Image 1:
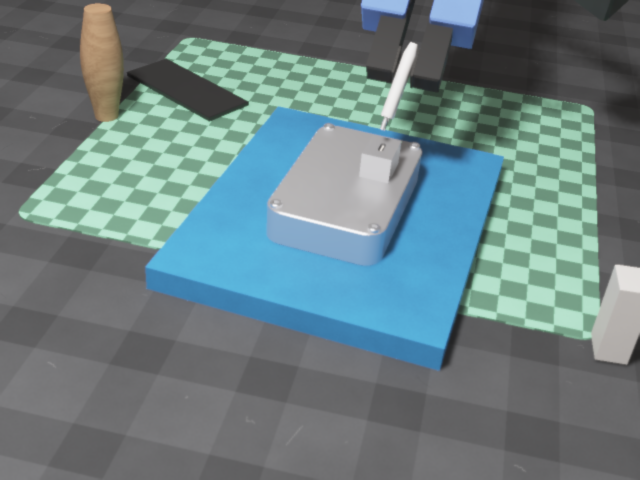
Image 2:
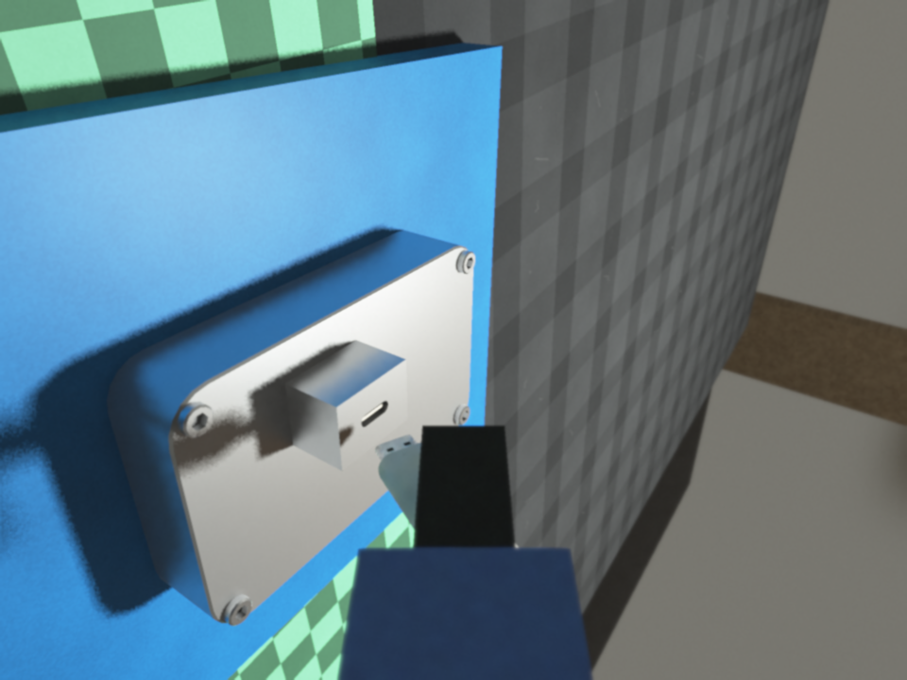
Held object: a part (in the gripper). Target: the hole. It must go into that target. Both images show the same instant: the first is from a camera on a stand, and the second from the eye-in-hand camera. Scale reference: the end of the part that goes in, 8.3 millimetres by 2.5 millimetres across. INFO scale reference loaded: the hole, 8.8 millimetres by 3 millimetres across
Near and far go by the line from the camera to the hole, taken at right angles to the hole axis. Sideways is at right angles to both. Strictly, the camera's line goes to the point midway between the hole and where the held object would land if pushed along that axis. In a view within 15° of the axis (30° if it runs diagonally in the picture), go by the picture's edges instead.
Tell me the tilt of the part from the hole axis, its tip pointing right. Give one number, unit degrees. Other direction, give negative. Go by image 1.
-13

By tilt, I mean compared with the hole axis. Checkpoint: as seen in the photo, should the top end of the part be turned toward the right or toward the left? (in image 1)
left

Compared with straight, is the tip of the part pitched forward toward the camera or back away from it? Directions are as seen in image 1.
The tip is pitched forward toward the camera.

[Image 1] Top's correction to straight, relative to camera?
28° toward the camera.

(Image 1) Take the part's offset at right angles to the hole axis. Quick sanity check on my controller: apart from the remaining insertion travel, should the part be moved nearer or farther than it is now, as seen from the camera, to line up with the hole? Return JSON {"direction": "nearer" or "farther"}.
{"direction": "nearer"}

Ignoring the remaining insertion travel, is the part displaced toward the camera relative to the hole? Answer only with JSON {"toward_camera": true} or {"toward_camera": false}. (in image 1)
{"toward_camera": false}
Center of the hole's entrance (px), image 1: x=381, y=147
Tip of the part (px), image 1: x=382, y=129
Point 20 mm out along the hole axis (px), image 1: x=386, y=114
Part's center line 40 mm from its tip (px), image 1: x=409, y=58
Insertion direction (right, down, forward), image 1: [-0.07, 0.80, 0.59]
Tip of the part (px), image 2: x=393, y=444
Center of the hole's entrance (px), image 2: x=375, y=413
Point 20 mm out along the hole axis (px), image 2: x=452, y=448
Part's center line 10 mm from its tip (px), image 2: x=412, y=468
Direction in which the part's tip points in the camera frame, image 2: [-0.43, -0.34, 0.84]
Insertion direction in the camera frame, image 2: [-0.82, -0.29, 0.48]
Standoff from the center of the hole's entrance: 8.2 mm
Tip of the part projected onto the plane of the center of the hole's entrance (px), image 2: x=363, y=429
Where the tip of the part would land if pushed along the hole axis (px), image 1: x=380, y=143

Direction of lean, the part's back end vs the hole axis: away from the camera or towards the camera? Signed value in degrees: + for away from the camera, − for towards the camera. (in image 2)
-27

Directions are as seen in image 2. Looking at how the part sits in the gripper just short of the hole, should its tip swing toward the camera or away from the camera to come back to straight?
Its tip should swing 27° toward the camera.

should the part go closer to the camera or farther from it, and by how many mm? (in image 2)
farther from the camera, 1.5 mm

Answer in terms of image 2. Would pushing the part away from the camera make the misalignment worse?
No
